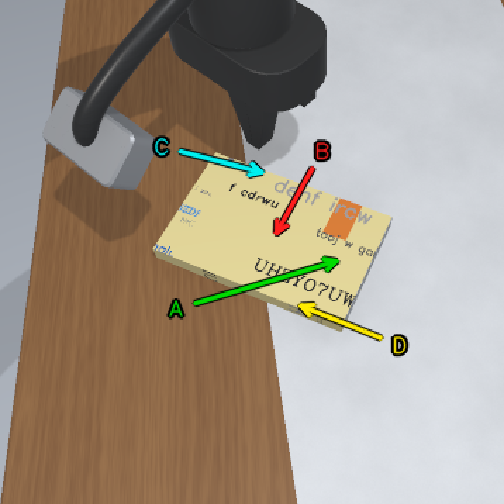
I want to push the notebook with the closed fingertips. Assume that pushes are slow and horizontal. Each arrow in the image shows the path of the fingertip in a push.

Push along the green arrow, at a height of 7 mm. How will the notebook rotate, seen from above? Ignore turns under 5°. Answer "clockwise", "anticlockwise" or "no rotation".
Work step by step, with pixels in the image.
The push goes from (195, 303) to (336, 261).
In the image, it goes mostly right.
The center of mass is at (274, 237).
The push's line passes below the center of mass.
Pushing right, below the center of mass, turns it counterclockwise.
Answer: anticlockwise
